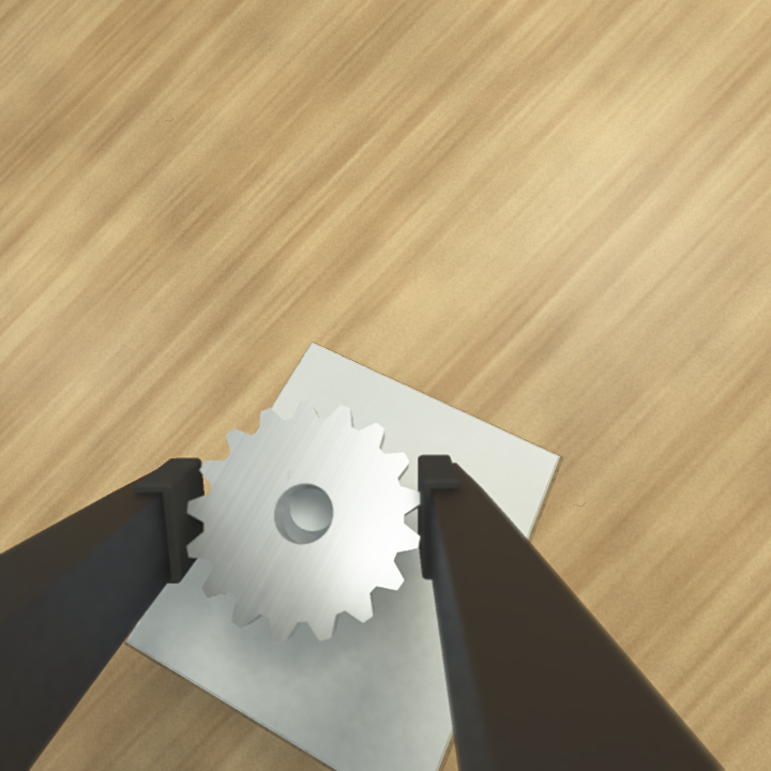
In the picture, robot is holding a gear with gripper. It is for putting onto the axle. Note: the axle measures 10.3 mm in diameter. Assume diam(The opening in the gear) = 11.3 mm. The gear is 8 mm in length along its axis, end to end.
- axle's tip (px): (314, 506)
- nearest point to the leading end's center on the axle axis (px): (310, 502)
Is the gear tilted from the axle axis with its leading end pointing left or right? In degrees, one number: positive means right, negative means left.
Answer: 0
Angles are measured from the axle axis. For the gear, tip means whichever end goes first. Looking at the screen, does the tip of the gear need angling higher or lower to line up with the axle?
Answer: Lower
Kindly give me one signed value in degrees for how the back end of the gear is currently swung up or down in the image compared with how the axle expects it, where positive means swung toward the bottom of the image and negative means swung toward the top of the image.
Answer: +3°
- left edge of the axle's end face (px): (290, 506)
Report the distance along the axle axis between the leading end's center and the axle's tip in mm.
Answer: Hard to tell from nearly end-on: about 0 to 11 mm. A look from the side would help.
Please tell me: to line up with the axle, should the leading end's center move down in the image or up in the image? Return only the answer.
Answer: up
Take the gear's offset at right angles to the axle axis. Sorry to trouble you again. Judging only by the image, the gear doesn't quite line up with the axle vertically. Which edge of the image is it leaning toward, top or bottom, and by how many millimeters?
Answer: Bottom, 3 mm
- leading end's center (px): (310, 516)
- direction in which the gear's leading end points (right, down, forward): [0.00, 0.31, 0.95]
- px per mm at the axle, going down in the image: 4.7
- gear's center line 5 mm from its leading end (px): (306, 514)
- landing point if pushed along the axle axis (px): (314, 519)
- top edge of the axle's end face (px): (315, 482)
